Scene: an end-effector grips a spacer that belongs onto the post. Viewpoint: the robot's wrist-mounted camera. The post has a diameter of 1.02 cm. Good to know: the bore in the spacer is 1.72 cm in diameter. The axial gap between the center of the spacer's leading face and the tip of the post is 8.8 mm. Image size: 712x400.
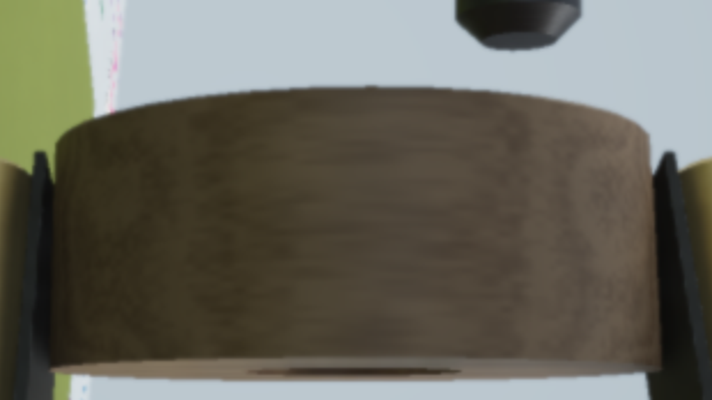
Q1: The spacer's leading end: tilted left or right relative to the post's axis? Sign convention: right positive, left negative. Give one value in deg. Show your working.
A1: Leading end at (349,149)
10 mm back along its center line: (350,273)
If it were straight, that would be at (350,273)
The difference has a component of 0.0 px right
At about 12.59 px/mm, that's 0.0 / 12.59 = 0.0 mm
Its back end leans asin(0.0 / 10) = 0° that way
Answer: 0
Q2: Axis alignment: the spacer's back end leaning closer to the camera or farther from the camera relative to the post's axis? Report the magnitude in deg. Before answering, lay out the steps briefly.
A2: If it were straight, the spacer would be seen about 80° from end-on
It's seen about 80° from end-on
Its back end leans 80 - 80 = 0°
Answer: 0°
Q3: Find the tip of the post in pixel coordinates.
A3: (519,41)
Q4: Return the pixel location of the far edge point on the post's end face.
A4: (517,51)
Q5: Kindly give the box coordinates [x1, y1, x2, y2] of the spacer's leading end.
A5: [55, 85, 648, 194]
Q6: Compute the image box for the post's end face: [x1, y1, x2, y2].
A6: [480, 32, 557, 51]
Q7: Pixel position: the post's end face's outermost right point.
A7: (557,40)
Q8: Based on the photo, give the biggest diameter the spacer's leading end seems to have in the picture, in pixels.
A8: 593
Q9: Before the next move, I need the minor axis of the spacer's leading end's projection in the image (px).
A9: 109
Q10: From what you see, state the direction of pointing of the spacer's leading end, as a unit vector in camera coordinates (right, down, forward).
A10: [0.00, -0.98, 0.19]
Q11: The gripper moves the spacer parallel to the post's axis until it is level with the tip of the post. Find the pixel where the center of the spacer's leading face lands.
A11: (347,44)
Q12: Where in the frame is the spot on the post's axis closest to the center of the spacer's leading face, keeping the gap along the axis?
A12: (522,147)
